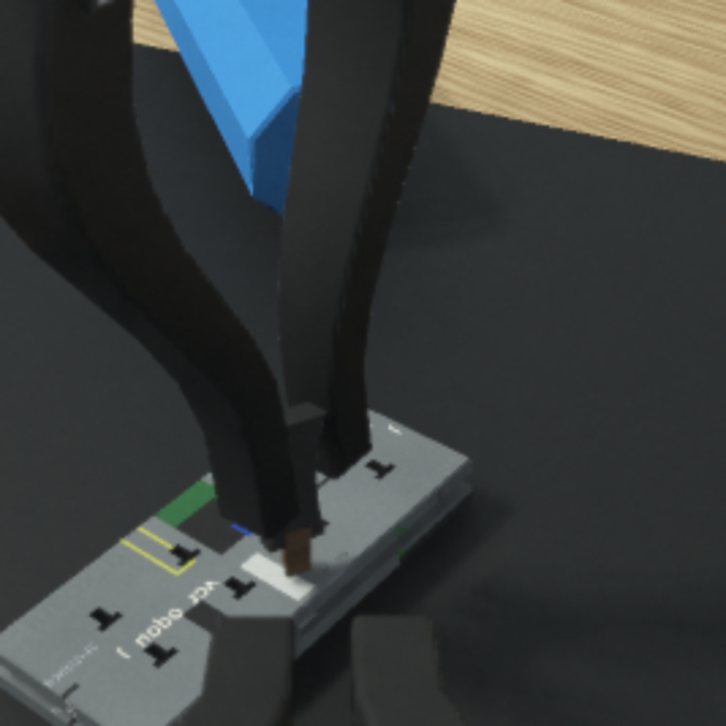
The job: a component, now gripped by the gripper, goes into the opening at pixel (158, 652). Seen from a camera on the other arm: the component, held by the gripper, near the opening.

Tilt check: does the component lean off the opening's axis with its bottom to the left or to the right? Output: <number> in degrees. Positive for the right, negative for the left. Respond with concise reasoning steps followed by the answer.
Bottom at (292, 566)
20 mm back along its center line: (292, 466)
If it were straight, that would be at (284, 471)
The difference has a component of 8.9 px to the right
At about 6.7 px/mm, that's 8.9 / 6.7 = 1.3 mm
Its top leans asin(1.3 / 20) = 4° that way, so its bottom points to the left
So: -4
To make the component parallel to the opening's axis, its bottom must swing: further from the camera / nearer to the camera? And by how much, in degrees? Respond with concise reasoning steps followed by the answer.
Bottom at (292, 566)
20 mm back along its center line: (292, 466)
If it were straight, that would be at (284, 471)
The difference has a component of 4.3 px further from the camera
At about 4.41 px/mm, that's 4.3 / 4.41 = 1.0 mm
Its top leans asin(1.0 / 20) = 3° that way, so its bottom points nearer to the camera
So: further, 3°
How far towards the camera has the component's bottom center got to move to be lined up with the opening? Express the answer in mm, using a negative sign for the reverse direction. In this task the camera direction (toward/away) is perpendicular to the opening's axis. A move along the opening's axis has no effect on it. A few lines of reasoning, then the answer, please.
Bottom at (292, 566), opening at (158, 652)
Gap along the axis ≈ 0.8 mm
Pushed straight in, it lands at (293, 570)
Its miss has a component of 62.5 px further from the camera
Scale that way ≈ 4.71 px/mm
Offset = 62.5 / 4.71 = 13.3 mm
So: 13.3
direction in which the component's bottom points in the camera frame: [-0.01, 0.82, 0.58]
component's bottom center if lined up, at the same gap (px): (157, 649)
